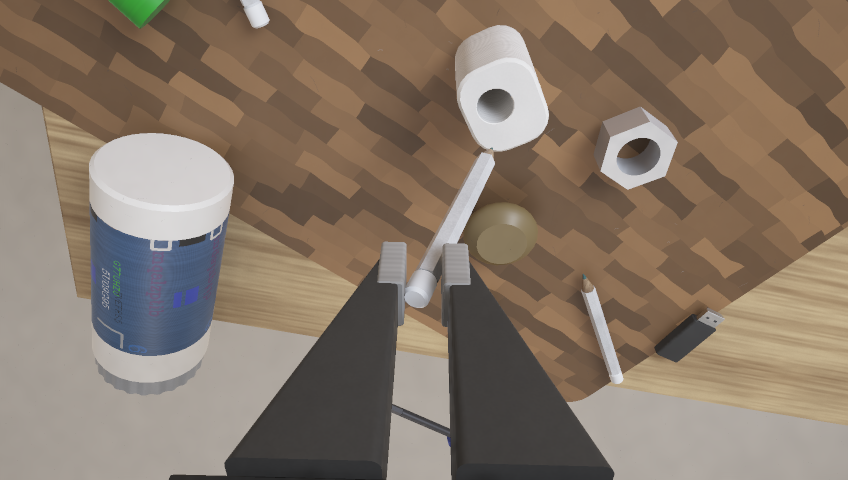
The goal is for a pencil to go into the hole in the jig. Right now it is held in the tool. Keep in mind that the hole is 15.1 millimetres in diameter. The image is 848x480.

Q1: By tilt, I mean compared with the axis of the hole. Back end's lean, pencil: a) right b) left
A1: b
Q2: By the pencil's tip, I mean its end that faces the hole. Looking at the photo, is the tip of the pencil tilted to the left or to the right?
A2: To the right.
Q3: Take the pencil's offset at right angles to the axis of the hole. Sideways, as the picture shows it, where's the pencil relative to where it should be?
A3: Too far left
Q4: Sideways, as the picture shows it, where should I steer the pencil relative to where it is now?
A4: Further right
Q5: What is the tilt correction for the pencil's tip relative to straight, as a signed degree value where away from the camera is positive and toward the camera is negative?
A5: -4°
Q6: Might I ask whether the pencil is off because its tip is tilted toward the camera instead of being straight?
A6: No
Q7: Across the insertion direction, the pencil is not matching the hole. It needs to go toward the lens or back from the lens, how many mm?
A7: Toward the lens, 17.5 mm.
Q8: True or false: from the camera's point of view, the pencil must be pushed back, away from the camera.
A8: False
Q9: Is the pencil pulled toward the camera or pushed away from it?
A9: pushed
